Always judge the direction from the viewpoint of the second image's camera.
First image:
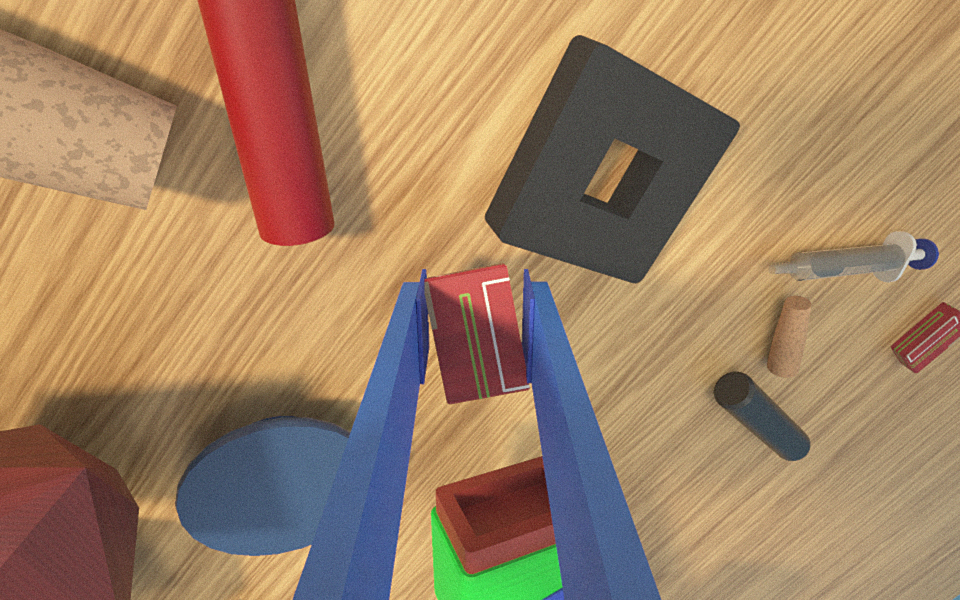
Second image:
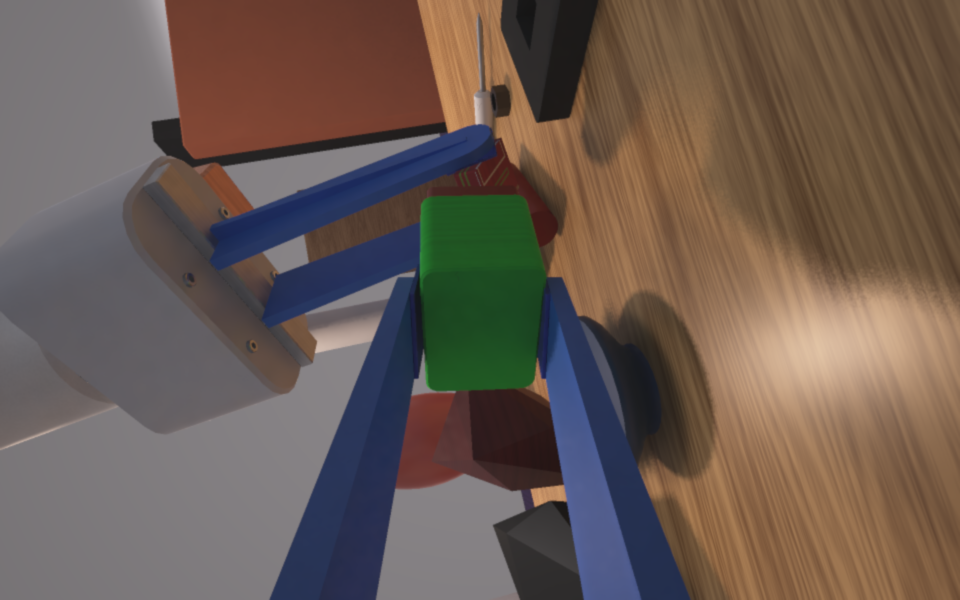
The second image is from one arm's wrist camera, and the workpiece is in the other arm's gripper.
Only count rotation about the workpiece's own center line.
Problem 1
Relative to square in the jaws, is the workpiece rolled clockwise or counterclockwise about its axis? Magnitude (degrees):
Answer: 2 degrees counterclockwise
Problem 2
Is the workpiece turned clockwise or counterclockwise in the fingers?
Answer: Counterclockwise
